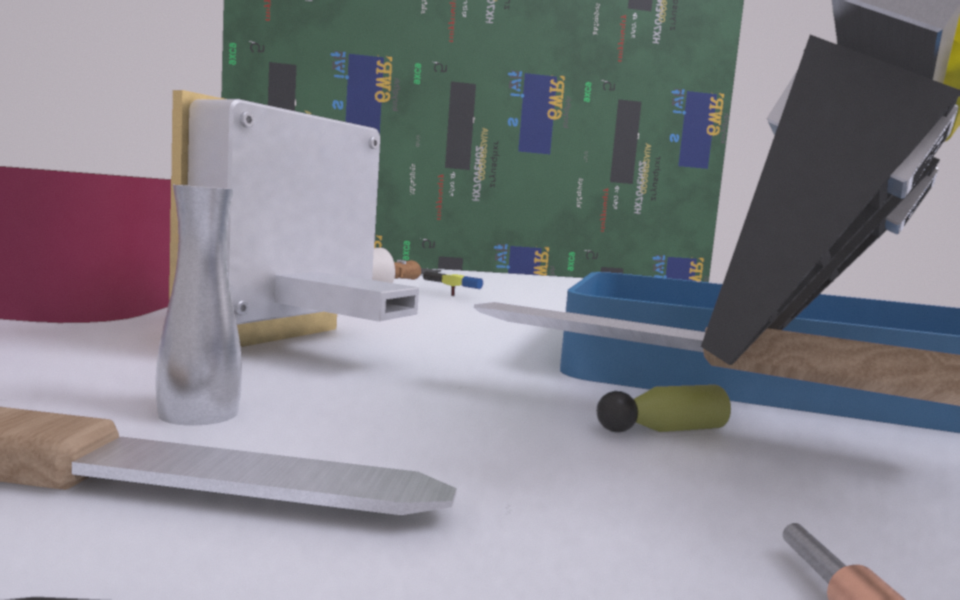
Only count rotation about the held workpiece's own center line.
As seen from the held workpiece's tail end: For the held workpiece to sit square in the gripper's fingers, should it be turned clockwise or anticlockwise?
anticlockwise
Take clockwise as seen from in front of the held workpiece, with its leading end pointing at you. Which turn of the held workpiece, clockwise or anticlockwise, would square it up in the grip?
clockwise
